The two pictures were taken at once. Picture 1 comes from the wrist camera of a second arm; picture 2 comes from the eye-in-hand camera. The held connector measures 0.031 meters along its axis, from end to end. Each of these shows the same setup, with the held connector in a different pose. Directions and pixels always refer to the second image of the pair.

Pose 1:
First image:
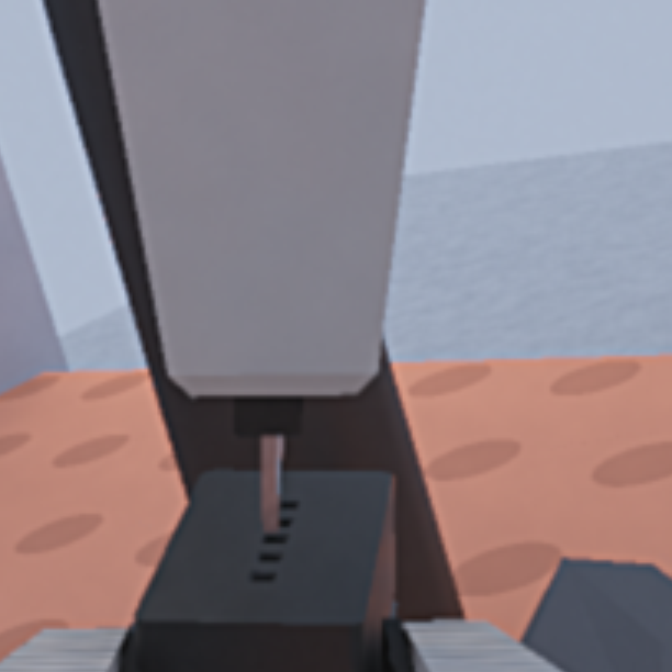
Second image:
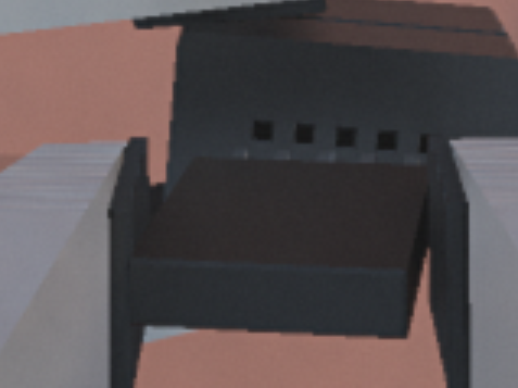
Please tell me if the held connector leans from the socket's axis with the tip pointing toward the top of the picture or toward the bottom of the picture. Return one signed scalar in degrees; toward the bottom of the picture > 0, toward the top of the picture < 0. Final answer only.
-2
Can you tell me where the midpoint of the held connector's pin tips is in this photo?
[326, 157]
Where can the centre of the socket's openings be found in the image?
[345, 138]
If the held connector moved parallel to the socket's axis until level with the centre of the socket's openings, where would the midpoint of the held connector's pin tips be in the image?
[325, 140]
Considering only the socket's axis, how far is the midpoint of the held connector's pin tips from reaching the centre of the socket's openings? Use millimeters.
5.2 mm

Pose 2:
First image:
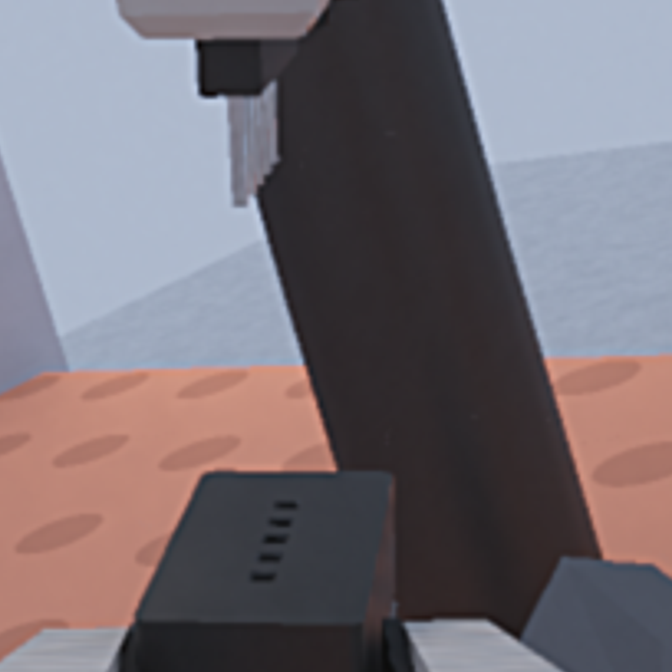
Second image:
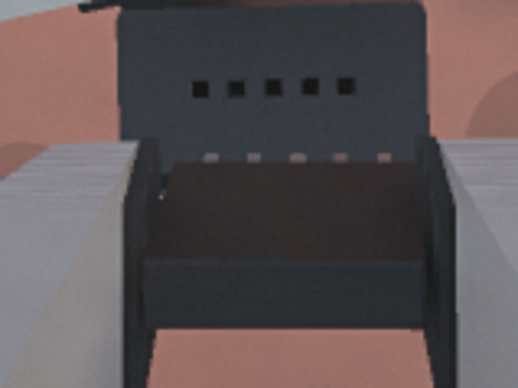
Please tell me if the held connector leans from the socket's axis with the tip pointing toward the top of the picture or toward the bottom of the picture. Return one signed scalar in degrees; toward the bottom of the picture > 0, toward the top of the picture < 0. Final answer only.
0
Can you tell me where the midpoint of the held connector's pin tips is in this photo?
[297, 159]
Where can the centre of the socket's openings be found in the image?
[273, 88]
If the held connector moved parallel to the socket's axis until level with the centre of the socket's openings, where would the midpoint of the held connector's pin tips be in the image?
[295, 80]
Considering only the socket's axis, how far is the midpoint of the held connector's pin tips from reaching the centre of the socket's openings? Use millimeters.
26.3 mm

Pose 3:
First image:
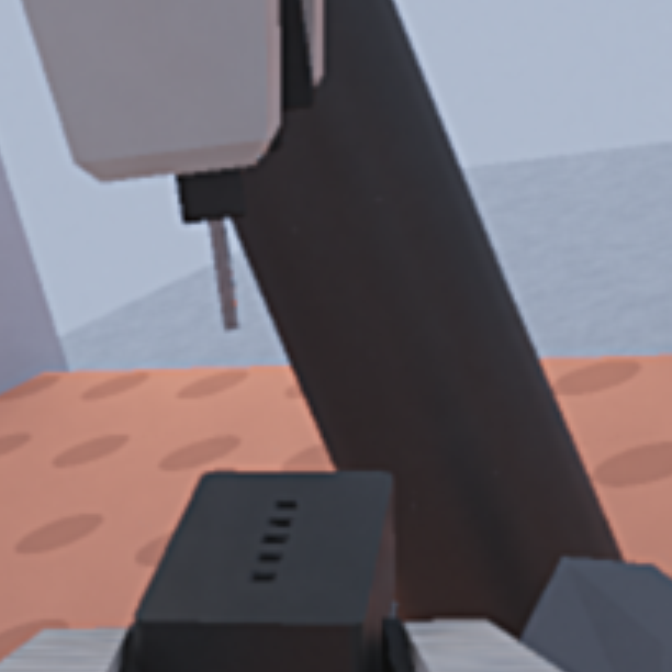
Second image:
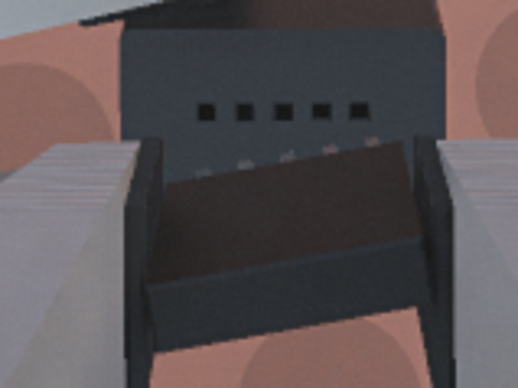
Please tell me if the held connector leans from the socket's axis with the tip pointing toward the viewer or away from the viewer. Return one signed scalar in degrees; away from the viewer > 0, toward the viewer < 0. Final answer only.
6
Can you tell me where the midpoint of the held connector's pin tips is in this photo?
[288, 159]
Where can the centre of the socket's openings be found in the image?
[282, 112]
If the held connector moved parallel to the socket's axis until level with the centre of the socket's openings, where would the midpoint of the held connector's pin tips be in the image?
[289, 83]
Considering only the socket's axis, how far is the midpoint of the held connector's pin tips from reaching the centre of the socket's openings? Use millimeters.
17.5 mm

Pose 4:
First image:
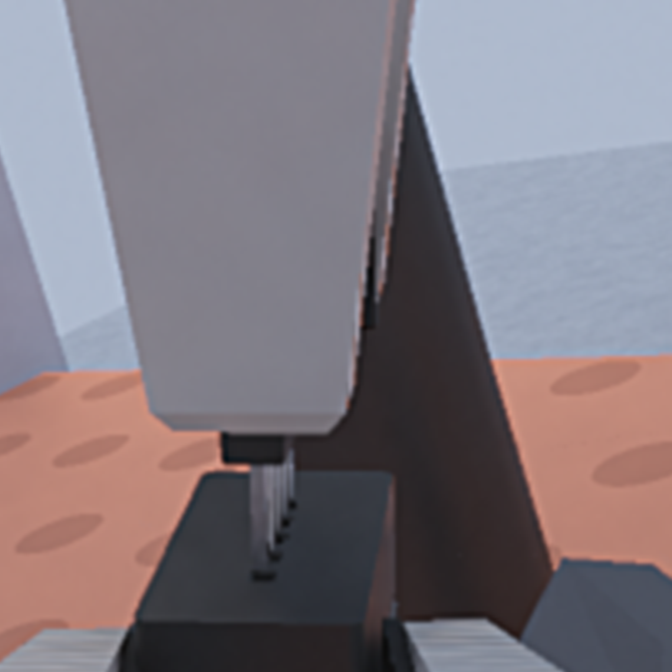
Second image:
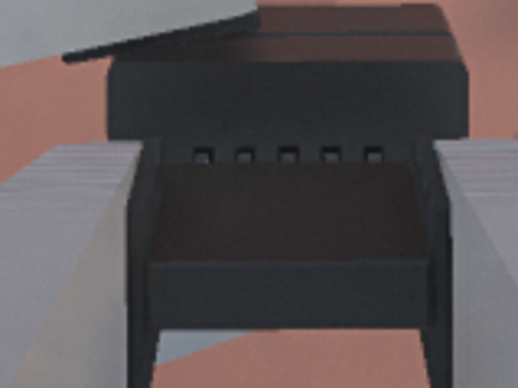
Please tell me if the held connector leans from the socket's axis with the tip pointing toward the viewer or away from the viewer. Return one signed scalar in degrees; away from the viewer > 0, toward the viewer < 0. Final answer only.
0
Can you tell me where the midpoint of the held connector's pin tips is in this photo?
[288, 159]
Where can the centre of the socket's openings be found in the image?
[288, 157]
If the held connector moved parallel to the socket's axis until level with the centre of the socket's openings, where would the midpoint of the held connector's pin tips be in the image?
[288, 157]
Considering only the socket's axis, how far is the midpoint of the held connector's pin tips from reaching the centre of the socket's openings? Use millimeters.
0.7 mm

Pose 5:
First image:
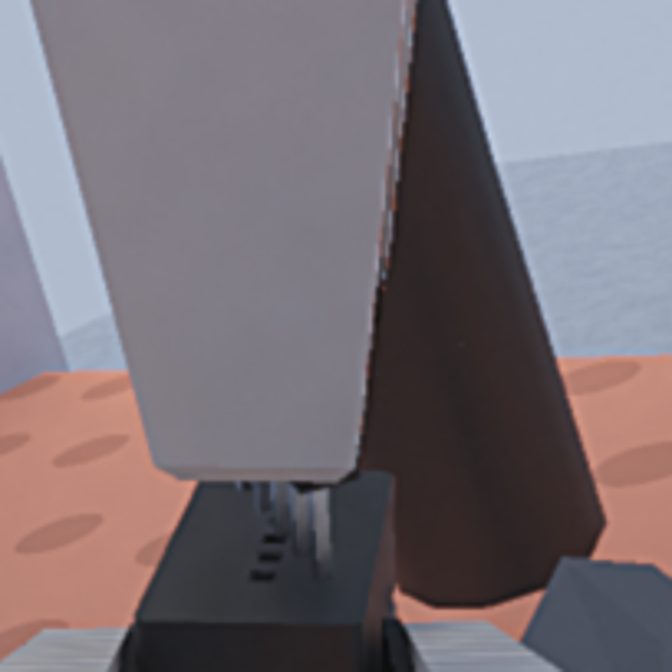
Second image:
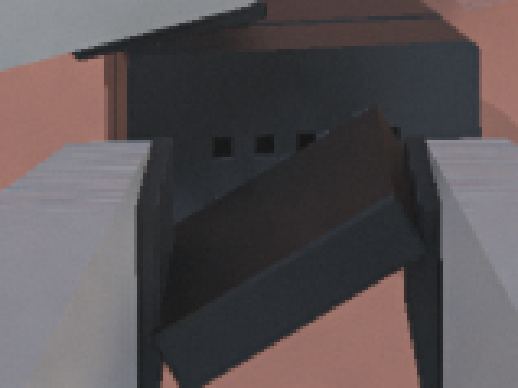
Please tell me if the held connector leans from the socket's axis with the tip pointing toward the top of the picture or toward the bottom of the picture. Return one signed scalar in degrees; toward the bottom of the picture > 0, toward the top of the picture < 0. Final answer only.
0
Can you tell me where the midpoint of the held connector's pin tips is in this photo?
[288, 159]
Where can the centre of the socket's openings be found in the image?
[307, 143]
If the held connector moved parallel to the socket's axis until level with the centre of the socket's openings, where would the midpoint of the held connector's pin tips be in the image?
[285, 155]
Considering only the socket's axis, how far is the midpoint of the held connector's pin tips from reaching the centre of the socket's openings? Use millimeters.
1.3 mm

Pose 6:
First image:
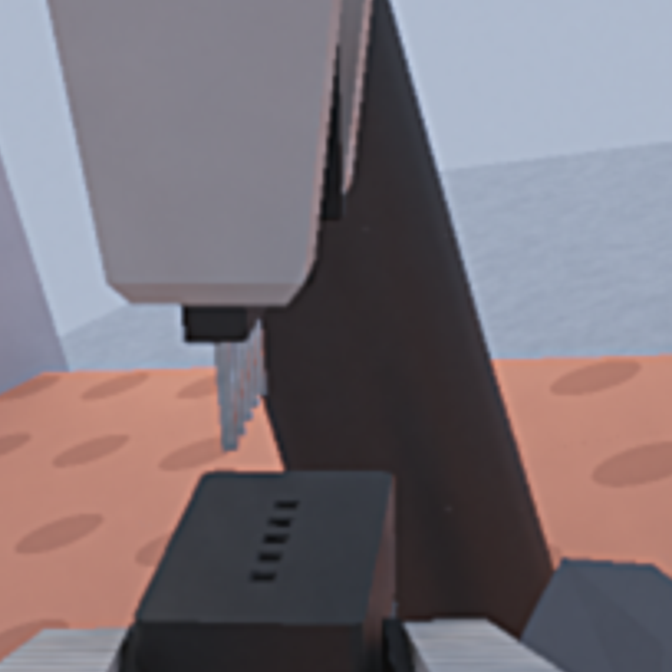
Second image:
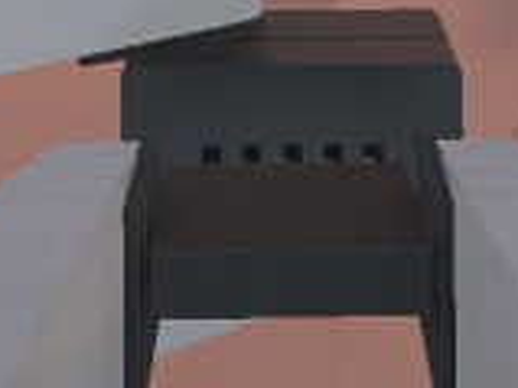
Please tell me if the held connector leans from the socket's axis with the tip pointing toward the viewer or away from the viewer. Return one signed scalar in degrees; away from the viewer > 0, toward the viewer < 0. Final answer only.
3
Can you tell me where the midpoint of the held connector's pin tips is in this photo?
[282, 166]
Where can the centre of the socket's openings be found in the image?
[292, 155]
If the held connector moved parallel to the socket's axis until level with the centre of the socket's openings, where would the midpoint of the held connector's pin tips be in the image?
[282, 134]
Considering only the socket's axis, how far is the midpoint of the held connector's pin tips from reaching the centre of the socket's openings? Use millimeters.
9.3 mm
